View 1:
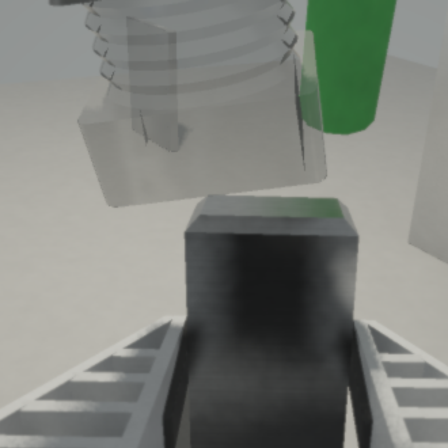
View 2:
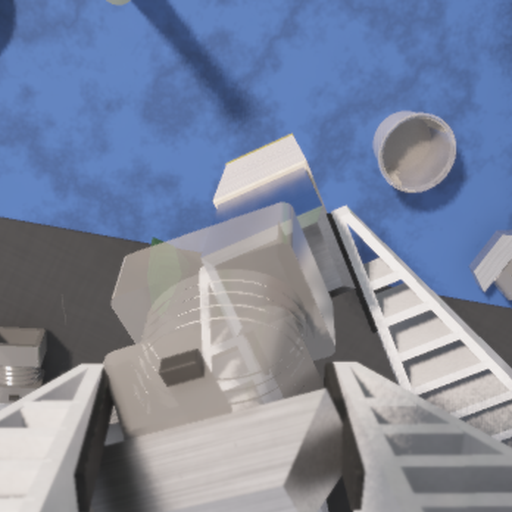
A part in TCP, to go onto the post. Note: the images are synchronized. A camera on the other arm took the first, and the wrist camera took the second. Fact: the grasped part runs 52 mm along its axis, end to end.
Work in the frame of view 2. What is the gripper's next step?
Swing the part's rear end 20 deg up in the image, pivoting on its leading end. Move the part 8.8 mm right. Then guide it straight on.
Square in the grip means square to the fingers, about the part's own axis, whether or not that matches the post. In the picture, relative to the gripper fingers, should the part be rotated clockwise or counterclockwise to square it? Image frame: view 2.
It should be rotated clockwise.
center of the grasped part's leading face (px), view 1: (220, 155)
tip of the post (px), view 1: (272, 205)
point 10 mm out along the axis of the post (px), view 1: (273, 137)
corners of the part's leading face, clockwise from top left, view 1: (133, 133), (321, 108), (328, 183), (104, 210)
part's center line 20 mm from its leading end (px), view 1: (190, 18)
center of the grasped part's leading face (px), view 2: (229, 282)
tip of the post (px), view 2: (278, 275)
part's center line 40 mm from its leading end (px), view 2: (210, 451)
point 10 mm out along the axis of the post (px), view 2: (279, 290)
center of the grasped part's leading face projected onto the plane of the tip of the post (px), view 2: (230, 273)
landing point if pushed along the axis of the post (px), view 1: (221, 198)
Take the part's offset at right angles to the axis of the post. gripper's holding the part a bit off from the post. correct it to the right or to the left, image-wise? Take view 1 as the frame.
to the right
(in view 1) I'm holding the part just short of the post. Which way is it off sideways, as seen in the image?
Left.
